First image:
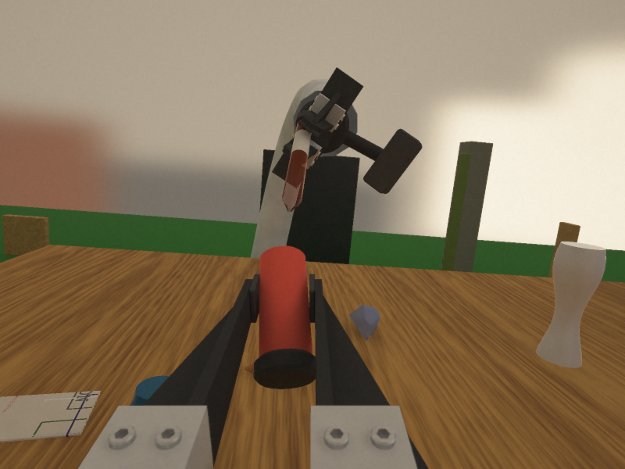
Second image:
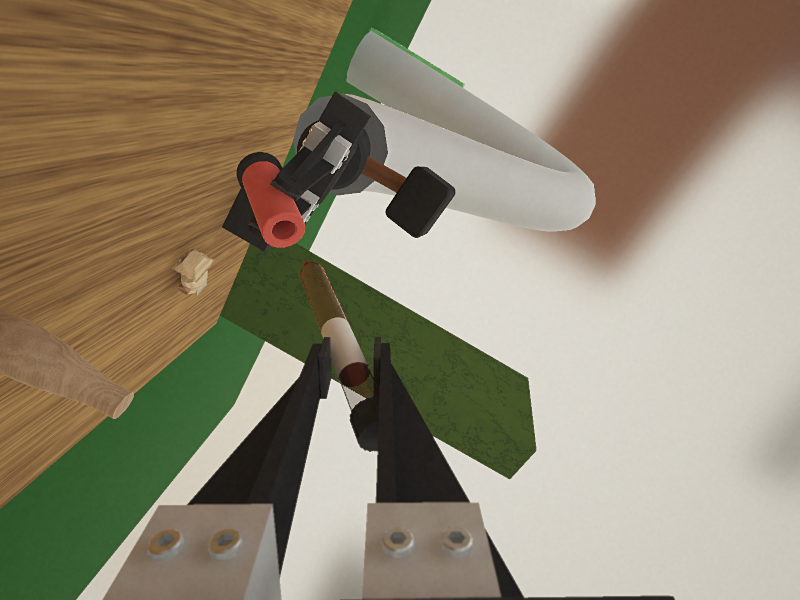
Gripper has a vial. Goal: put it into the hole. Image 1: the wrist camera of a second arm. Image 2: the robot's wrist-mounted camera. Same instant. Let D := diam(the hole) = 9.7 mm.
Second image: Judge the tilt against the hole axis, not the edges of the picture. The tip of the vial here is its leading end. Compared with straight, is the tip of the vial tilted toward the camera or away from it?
The tip is tilted 13° away from the camera.
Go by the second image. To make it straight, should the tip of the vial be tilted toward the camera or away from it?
The tip should be tilted 13° toward the camera.
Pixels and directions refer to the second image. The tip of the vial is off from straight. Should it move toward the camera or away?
toward
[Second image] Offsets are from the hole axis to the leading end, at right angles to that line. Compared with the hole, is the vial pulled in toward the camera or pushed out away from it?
Pulled in
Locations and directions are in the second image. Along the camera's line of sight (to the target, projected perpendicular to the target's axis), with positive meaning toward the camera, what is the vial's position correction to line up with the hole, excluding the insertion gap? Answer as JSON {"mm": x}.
{"mm": -1.8}
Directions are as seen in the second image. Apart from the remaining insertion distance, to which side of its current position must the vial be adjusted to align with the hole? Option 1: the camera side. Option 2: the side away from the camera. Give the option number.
2
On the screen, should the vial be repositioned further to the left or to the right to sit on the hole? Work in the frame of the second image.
It should be repositioned further to the left.
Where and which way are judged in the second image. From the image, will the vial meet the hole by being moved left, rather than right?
Yes
